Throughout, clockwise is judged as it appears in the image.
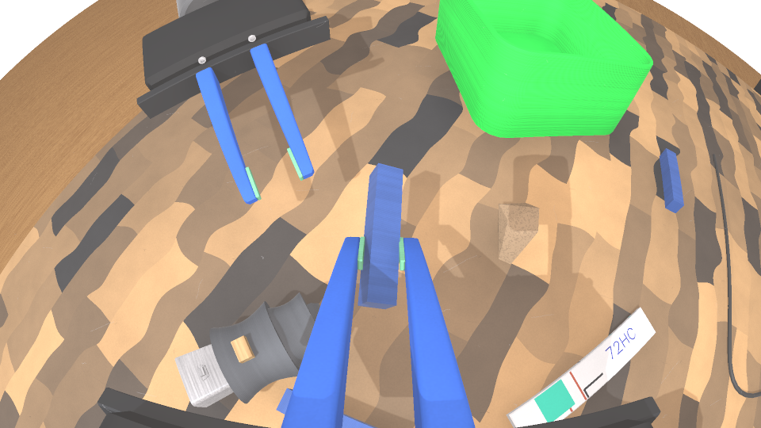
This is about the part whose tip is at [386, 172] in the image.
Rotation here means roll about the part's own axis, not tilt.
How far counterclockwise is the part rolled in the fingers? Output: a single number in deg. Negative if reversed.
-20.3

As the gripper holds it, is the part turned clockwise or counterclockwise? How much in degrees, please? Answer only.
Clockwise, 20.3°

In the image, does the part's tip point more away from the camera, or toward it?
Away
